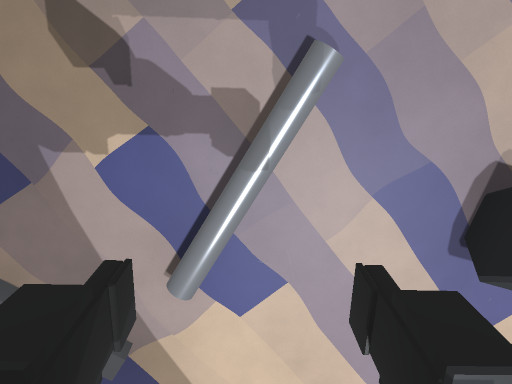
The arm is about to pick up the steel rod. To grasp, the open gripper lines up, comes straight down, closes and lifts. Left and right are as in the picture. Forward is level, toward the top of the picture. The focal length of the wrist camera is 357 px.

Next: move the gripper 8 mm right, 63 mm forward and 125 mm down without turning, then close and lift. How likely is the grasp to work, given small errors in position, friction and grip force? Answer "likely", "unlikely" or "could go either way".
unlikely
